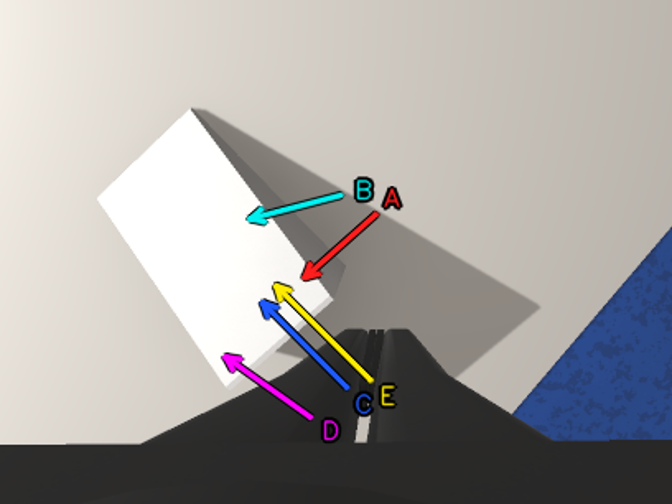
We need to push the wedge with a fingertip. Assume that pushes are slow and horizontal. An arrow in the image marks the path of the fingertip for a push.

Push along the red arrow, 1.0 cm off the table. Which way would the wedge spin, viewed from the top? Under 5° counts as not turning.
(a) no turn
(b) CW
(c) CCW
b
